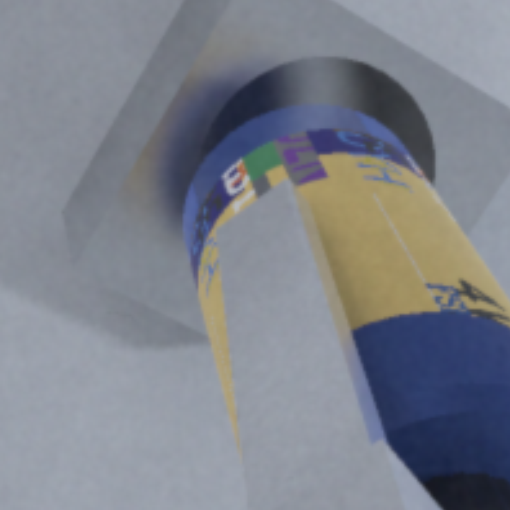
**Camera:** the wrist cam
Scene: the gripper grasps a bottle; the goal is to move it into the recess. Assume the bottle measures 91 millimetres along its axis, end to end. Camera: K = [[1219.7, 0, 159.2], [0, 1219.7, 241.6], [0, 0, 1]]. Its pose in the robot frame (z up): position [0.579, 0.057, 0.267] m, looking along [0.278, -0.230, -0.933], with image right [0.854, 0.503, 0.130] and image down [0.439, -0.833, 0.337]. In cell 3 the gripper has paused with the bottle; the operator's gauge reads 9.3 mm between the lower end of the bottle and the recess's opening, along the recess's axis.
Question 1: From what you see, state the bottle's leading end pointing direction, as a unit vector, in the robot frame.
[-0.06, 0.15, -0.99]

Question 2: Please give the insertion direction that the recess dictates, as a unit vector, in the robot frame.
[0.00, 0.00, -1.00]

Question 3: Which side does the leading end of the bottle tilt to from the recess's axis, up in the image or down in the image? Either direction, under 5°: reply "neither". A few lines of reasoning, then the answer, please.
Leading end at (300,210)
50 mm back along its center line: (379,387)
If it were straight, that would be at (393,334)
The difference has a component of 55.1 px down in the image
At about 7.11 px/mm, that's 55.1 / 7.11 = 7.7 mm
Its rear end leans asin(7.7 / 50) = 9° that way, so its leading end points up in the image
=> up

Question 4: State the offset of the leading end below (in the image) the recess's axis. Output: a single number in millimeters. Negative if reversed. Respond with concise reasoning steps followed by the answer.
Leading end at (300,210), recess at (317,178)
Gap along the axis ≈ 9.3 mm
Pushed straight in, it lands at (287,193)
Its miss has a component of 14.4 px down in the image
Scale that way ≈ 5.57 px/mm
Offset = 14.4 / 5.57 = 2.6 mm
=> 2.6

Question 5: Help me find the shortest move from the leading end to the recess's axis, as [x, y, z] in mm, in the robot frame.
[3.1, 4.8, 0.0]
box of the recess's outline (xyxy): [196, 57, 435, 291]
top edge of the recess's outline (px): (322,56)
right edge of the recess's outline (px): (435,173)
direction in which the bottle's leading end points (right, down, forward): [-0.11, -0.48, 0.87]
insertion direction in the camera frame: [-0.13, -0.34, 0.93]
